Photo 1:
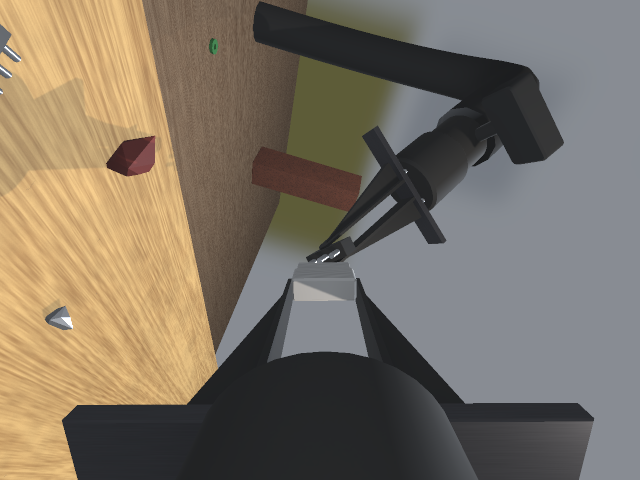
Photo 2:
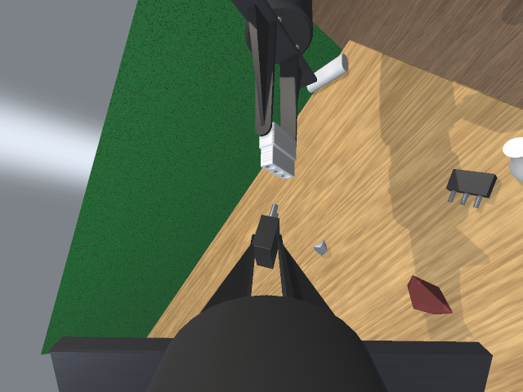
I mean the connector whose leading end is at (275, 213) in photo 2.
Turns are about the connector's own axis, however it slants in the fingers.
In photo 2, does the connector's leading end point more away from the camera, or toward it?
Away

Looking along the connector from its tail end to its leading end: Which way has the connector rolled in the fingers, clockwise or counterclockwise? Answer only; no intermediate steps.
Counterclockwise

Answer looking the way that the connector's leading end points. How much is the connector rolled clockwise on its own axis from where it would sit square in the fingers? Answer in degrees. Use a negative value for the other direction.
-4
